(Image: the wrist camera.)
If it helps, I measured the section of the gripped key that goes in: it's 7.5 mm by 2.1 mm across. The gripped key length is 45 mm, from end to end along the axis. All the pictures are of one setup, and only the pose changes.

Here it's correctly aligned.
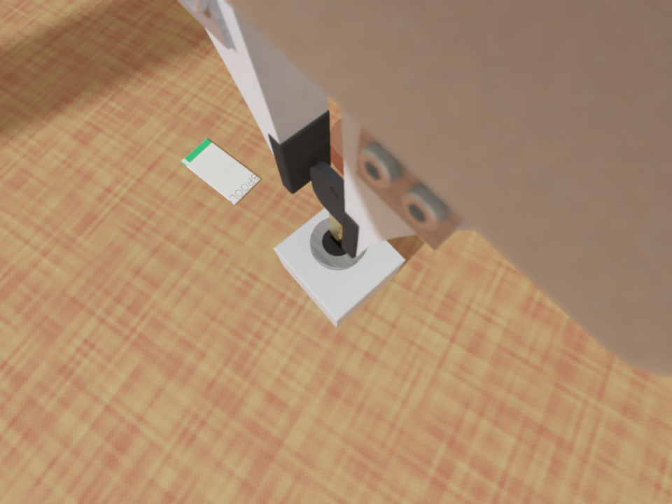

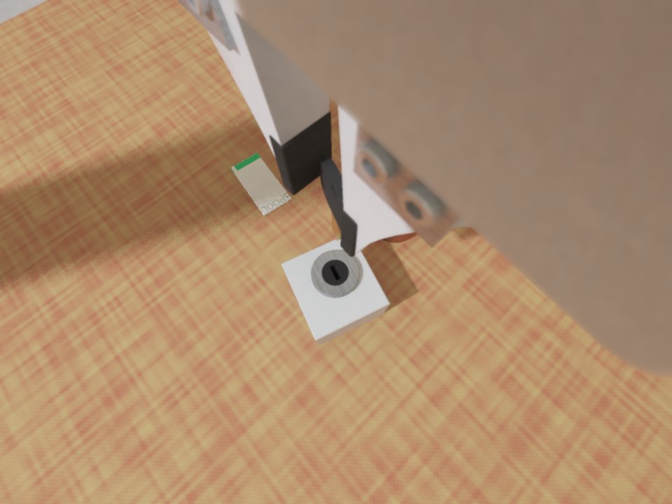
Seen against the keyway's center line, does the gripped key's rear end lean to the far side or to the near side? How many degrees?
near side, 2 deg
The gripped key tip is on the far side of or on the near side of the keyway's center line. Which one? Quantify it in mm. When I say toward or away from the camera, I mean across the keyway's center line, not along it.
far side, 6.4 mm
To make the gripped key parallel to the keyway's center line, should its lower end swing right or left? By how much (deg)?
right, 1 deg
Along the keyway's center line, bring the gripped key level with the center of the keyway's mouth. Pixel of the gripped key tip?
(338, 259)
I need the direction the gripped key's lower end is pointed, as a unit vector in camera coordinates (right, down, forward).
[0.00, 0.32, 0.95]

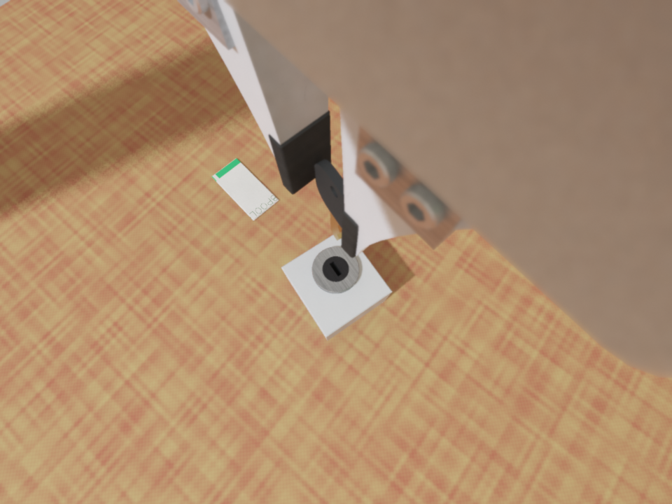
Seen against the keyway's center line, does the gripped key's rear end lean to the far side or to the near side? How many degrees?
0 deg
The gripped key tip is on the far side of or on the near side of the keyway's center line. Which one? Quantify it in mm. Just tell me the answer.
far side, 5.0 mm
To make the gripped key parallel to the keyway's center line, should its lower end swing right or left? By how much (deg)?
0 deg
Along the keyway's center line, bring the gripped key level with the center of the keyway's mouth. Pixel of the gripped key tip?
(337, 259)
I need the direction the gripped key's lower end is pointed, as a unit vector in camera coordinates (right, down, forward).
[0.00, 0.32, 0.95]

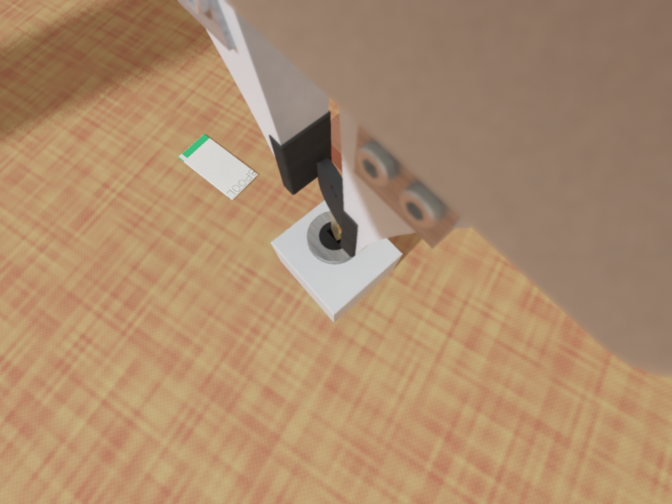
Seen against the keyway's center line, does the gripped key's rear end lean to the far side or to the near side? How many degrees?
0 deg
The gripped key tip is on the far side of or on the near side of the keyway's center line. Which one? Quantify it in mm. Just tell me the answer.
near side, 2.3 mm
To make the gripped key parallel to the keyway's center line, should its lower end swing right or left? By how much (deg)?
0 deg
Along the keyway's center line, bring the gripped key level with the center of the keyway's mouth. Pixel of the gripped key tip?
(337, 240)
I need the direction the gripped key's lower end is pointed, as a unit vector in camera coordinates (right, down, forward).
[0.00, 0.32, 0.95]

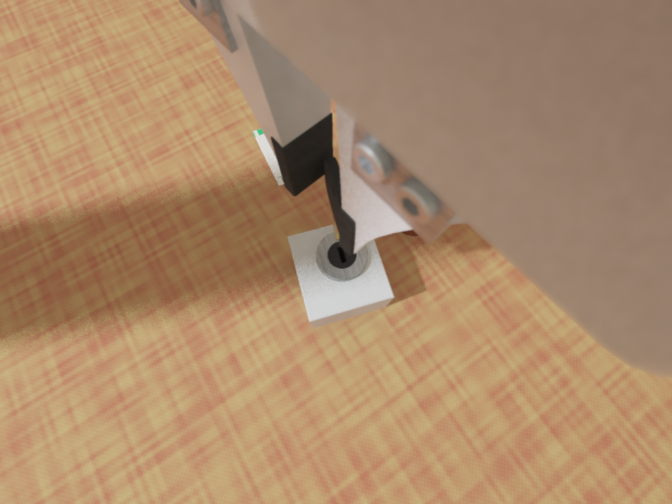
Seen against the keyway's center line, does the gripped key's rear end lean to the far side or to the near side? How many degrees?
0 deg
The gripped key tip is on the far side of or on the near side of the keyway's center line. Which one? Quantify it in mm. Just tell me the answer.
far side, 2.1 mm
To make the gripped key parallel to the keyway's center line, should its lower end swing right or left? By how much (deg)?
0 deg
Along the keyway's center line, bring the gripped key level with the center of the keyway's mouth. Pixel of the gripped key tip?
(337, 250)
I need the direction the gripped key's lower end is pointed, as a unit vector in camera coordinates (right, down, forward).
[0.00, 0.32, 0.95]

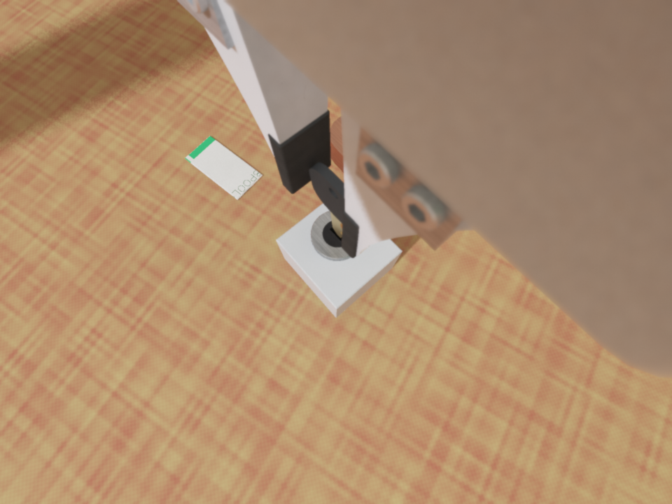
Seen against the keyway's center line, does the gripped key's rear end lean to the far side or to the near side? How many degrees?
near side, 3 deg
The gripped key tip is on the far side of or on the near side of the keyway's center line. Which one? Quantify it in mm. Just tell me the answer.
near side, 4.3 mm
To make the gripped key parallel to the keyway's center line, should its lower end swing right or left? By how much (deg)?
left, 3 deg
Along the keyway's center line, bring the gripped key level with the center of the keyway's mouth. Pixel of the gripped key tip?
(340, 242)
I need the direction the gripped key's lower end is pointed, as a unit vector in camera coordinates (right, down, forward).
[0.04, 0.28, 0.96]

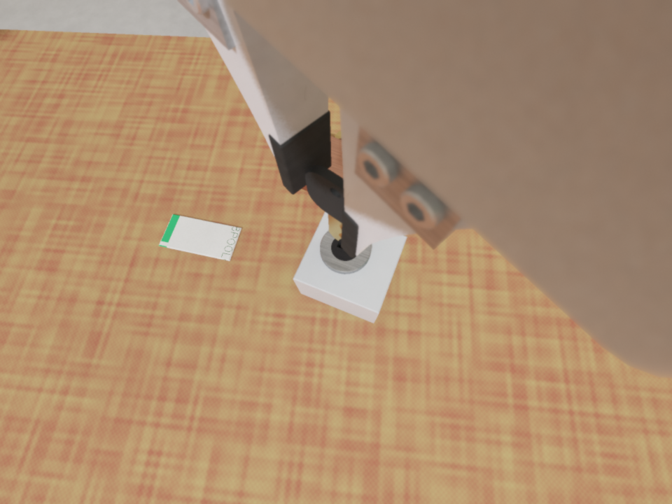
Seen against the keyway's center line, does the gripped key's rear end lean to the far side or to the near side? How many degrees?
near side, 2 deg
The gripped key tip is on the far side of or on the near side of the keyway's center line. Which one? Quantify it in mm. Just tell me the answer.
near side, 1.8 mm
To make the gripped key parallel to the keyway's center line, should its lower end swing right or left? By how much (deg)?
right, 2 deg
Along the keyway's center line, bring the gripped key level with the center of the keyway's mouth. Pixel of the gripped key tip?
(338, 251)
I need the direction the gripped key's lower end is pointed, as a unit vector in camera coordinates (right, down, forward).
[0.00, 0.32, 0.95]

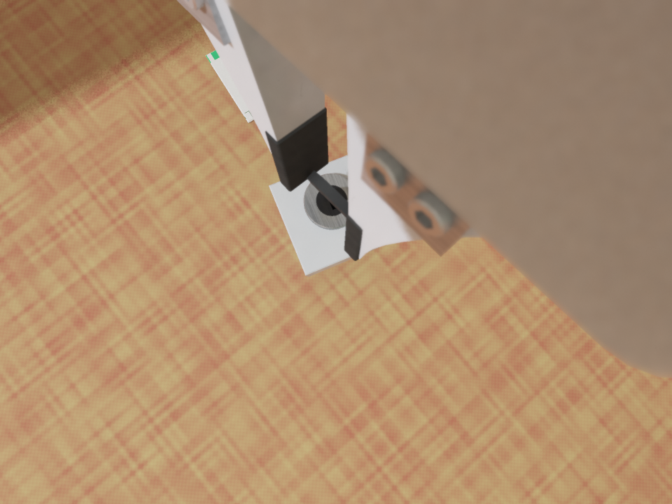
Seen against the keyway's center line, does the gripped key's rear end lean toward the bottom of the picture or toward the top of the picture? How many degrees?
down, 17 deg
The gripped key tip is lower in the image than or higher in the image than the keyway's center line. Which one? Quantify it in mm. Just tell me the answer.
higher, 0.8 mm
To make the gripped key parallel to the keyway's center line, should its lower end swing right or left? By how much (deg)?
right, 3 deg
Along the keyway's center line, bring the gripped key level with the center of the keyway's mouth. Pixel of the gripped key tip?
(329, 198)
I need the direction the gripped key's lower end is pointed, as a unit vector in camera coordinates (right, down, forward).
[-0.10, -0.20, 0.98]
